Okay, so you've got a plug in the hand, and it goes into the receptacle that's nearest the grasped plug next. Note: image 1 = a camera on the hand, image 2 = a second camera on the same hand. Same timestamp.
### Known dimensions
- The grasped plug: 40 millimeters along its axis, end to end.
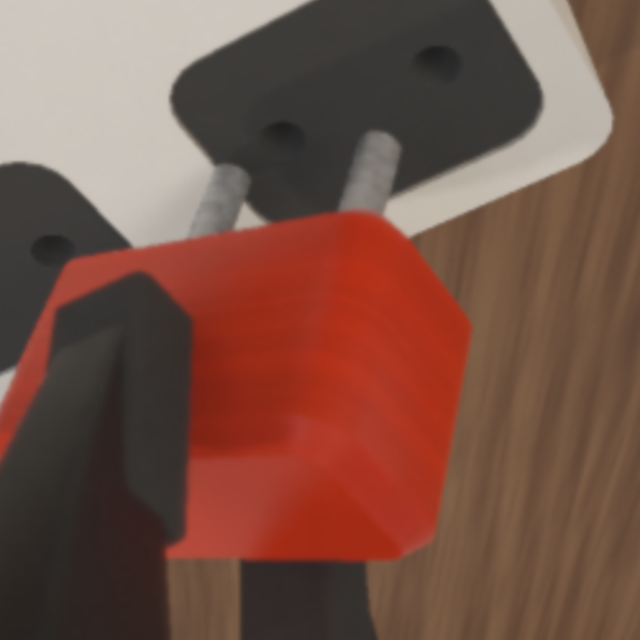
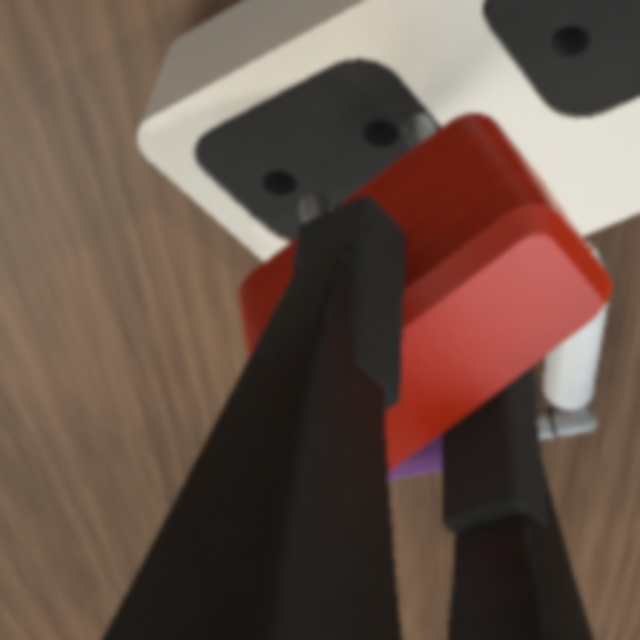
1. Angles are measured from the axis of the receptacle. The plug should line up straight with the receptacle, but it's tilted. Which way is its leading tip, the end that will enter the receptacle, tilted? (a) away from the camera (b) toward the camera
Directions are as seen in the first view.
b
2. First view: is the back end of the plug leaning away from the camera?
yes
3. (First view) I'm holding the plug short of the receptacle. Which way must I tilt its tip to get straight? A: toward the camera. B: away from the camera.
B
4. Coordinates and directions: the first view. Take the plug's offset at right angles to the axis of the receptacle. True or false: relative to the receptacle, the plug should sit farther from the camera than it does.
False
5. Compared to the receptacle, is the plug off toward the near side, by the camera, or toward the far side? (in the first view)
Toward the far side, 2.8 mm.
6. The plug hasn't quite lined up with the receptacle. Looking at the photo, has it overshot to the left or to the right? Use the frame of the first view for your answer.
It has overshot to the left.
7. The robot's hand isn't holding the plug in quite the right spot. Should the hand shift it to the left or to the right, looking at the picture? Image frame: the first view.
It should shift it to the right.
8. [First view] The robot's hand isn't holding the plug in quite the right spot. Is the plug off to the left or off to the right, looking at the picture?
It's off to the left.
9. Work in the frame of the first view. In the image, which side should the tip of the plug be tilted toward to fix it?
Left
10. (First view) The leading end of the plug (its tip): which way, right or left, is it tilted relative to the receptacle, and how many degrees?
Right, 18°
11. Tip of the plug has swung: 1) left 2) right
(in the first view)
2
